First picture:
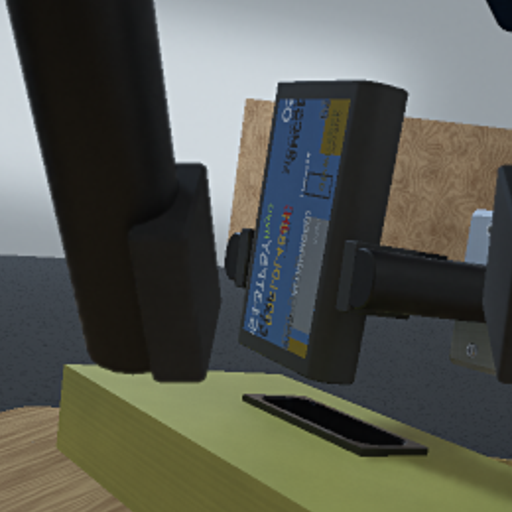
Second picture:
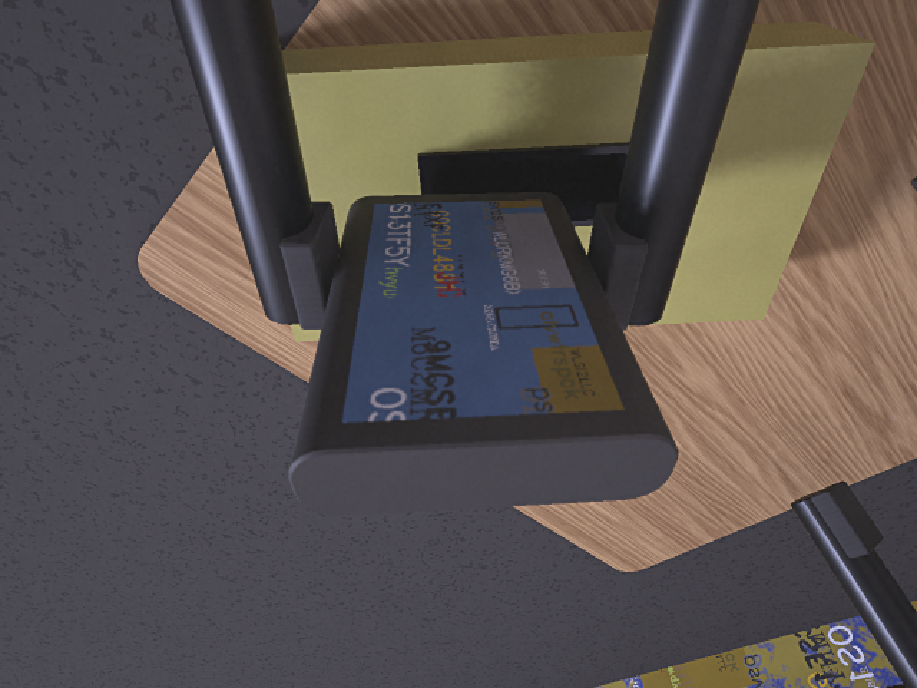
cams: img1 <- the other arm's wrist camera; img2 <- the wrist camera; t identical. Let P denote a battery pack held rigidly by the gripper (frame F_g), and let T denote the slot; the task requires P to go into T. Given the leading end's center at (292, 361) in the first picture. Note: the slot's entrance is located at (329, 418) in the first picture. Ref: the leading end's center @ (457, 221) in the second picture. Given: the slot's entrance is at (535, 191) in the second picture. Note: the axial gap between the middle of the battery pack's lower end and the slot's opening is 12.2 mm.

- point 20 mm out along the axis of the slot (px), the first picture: (340, 348)
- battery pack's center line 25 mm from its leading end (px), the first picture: (306, 277)
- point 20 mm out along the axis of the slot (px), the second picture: (545, 227)
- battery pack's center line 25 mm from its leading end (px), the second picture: (463, 274)
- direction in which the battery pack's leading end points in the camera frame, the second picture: [-0.07, -0.65, 0.76]
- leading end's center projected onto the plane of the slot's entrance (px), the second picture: (457, 200)
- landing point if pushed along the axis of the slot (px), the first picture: (286, 401)

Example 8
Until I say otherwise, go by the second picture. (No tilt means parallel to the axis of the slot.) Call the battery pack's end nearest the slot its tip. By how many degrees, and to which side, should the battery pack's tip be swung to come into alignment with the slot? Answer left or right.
3 degrees, right

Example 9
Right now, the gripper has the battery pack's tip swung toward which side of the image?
Left

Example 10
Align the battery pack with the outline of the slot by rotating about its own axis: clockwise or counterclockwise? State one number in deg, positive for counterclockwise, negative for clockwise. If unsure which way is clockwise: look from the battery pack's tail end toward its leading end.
3
